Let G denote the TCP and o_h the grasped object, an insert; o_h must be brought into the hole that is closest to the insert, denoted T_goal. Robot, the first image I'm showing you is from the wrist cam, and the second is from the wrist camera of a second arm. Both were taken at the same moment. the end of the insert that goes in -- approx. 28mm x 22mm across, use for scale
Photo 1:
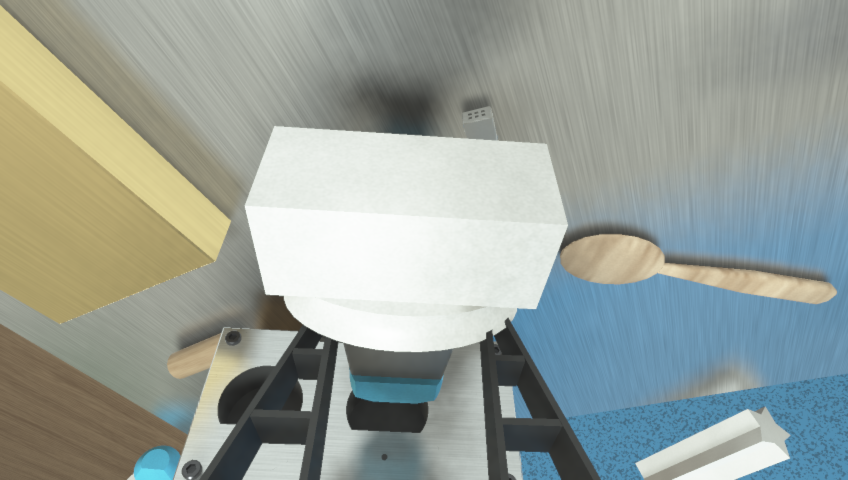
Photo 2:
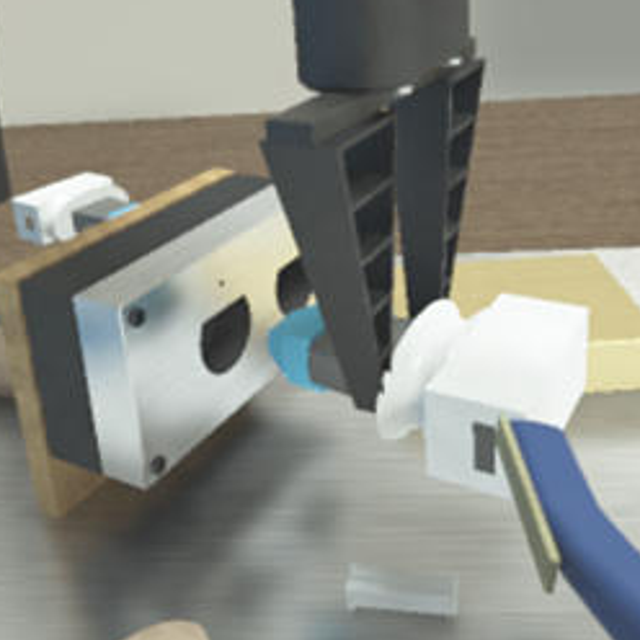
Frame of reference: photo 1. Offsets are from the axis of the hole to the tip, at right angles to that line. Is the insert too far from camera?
No

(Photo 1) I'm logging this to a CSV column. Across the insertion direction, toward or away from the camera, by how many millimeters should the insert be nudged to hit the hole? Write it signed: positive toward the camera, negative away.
-5.0

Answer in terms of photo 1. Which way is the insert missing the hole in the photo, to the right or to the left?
It's missing it to the right.

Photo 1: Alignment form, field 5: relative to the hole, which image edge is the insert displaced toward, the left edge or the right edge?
Right edge

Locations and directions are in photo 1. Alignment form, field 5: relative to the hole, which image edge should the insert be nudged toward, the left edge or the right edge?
Left edge
